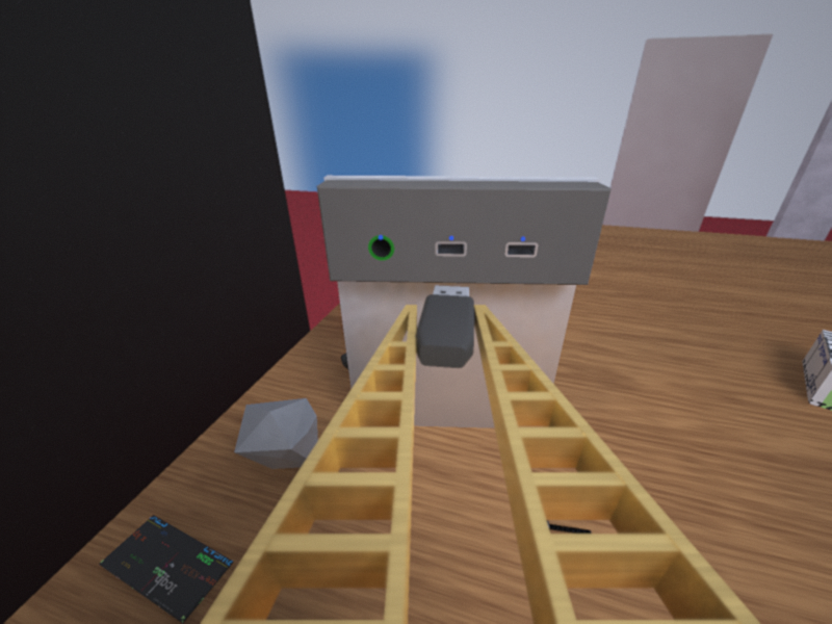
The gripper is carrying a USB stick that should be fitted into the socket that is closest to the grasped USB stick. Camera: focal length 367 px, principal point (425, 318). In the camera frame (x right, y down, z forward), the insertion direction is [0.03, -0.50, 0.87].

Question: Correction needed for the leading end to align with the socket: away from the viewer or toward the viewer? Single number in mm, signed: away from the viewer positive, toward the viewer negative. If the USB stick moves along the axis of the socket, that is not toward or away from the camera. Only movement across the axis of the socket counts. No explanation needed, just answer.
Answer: 0

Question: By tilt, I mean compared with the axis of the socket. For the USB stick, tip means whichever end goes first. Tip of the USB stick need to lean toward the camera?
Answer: Yes

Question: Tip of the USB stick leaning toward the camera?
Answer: No

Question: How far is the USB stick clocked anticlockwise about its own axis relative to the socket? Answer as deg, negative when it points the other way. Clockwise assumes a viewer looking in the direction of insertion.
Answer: 0

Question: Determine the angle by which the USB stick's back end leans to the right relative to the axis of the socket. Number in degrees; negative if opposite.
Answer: -5
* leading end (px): (451, 292)
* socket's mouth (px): (450, 249)
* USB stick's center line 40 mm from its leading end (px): (443, 352)
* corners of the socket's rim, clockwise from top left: (437, 243), (464, 244), (464, 254), (437, 253)
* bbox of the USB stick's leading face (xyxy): [434, 285, 469, 298]
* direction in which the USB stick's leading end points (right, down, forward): [0.12, -0.45, 0.88]
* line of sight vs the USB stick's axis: 23 degrees
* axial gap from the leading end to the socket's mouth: 45 mm
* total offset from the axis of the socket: 1 mm
